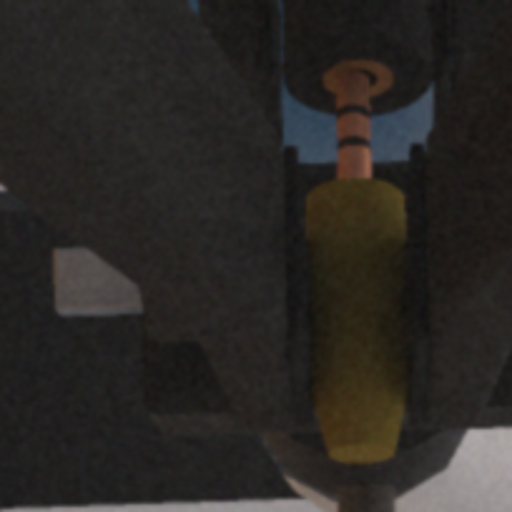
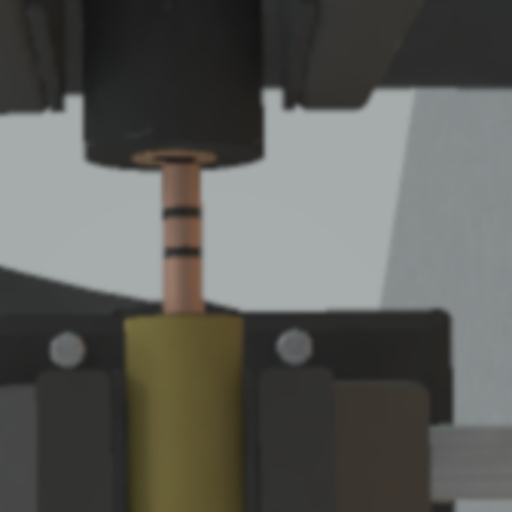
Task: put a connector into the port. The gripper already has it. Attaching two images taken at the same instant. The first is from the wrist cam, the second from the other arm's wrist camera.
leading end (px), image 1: (352, 75)
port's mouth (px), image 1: (358, 79)
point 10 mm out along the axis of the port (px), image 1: (360, 167)
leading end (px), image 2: (181, 161)
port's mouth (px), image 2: (174, 158)
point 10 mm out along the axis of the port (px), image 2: (176, 271)
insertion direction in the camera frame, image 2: [-0.02, -1.00, 0.03]
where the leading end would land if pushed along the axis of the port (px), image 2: (181, 159)
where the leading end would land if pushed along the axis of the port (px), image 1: (352, 74)
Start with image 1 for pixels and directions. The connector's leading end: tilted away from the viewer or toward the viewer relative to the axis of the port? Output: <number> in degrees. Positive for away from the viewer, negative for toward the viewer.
0
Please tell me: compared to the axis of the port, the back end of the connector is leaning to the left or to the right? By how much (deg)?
0°
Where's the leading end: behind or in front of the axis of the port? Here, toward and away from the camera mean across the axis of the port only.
in front
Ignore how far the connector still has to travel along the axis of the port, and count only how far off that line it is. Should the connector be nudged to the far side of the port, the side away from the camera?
Yes
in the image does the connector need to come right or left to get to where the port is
right
